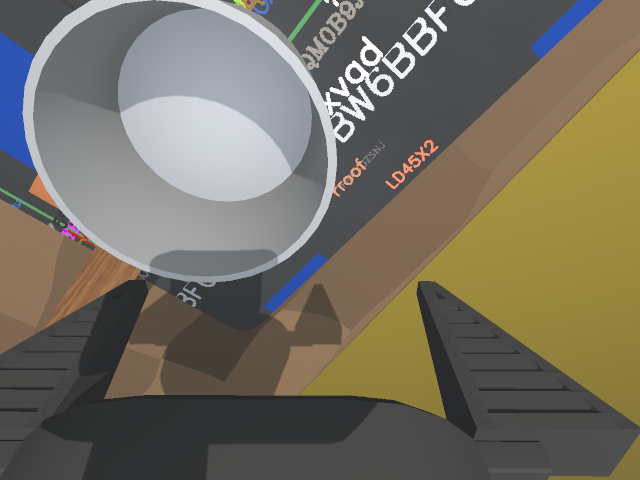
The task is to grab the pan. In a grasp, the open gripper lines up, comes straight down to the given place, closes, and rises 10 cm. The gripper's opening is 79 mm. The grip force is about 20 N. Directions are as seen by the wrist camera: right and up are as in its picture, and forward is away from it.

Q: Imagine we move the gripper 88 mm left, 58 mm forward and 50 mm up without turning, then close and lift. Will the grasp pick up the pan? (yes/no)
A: yes

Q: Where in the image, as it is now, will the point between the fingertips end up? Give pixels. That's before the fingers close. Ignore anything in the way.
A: (89, 154)
